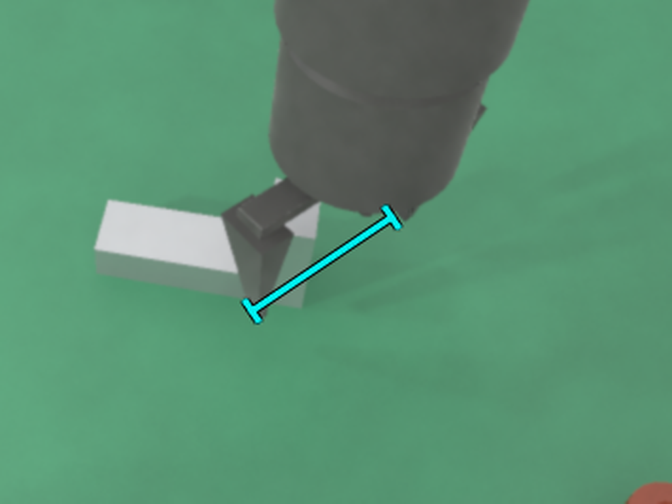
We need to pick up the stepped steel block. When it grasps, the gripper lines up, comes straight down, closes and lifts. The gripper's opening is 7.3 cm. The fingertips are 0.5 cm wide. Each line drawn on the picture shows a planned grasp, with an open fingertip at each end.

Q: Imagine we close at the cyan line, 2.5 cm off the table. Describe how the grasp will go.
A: A finger catches its edge, and pushes it aside.
